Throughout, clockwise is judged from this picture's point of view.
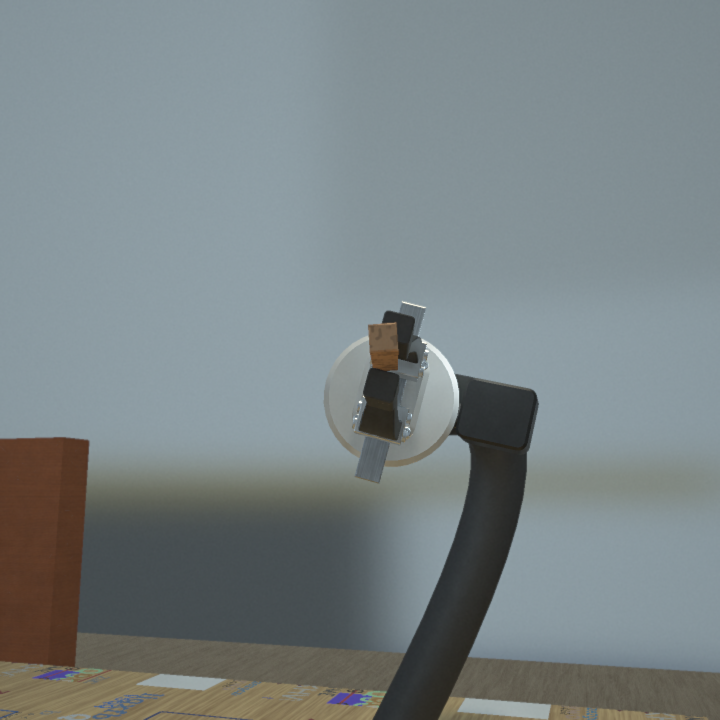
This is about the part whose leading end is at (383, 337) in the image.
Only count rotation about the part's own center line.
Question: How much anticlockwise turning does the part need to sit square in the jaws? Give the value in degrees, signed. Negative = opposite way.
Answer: -19
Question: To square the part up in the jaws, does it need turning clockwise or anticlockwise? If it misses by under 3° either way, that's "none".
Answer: Clockwise
